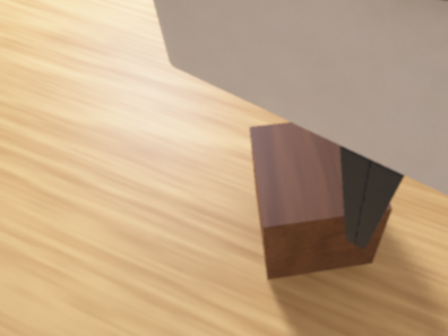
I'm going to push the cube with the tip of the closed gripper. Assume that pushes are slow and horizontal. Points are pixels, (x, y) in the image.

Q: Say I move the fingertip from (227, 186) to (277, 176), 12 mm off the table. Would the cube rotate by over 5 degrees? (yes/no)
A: yes
